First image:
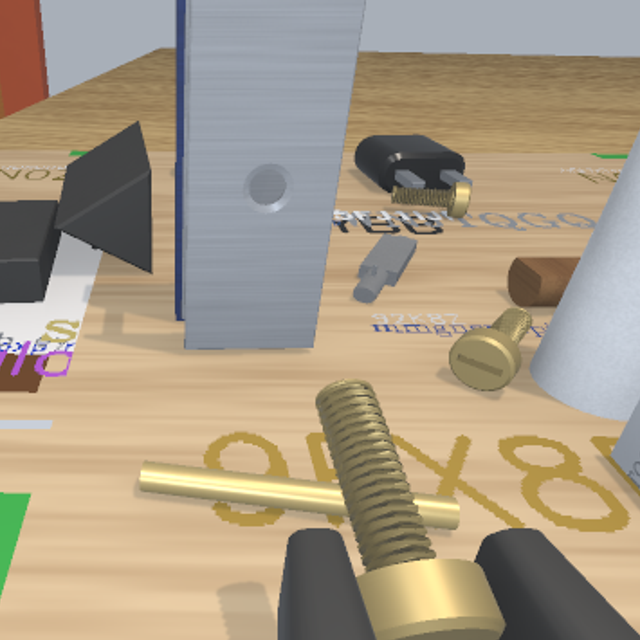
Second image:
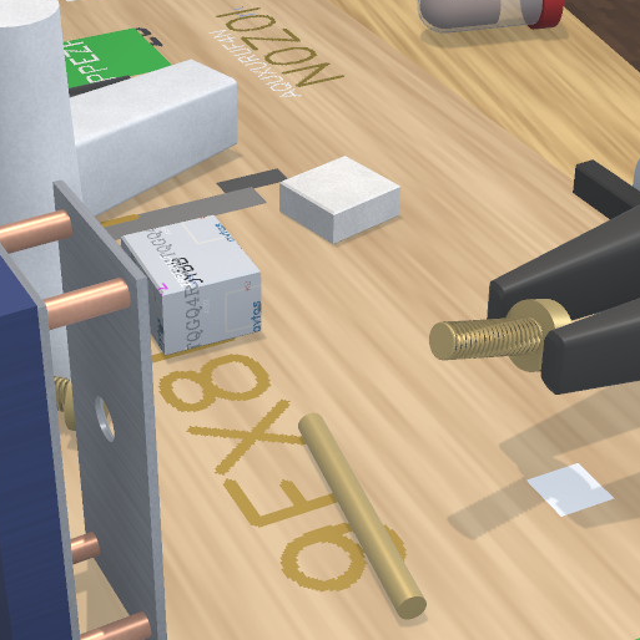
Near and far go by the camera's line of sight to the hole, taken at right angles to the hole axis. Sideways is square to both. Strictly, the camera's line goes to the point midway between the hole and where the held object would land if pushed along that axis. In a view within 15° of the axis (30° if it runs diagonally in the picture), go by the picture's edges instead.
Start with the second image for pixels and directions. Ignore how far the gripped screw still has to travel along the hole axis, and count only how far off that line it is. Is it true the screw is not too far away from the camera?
No
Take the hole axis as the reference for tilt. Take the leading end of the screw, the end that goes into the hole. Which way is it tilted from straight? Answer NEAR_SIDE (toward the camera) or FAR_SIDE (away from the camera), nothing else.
NEAR_SIDE
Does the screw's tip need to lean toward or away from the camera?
It needs to lean away from the camera.
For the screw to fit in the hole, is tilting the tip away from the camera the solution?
Yes
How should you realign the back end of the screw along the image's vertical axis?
Tilt it up
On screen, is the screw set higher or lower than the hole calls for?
lower
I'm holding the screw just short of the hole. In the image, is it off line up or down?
down
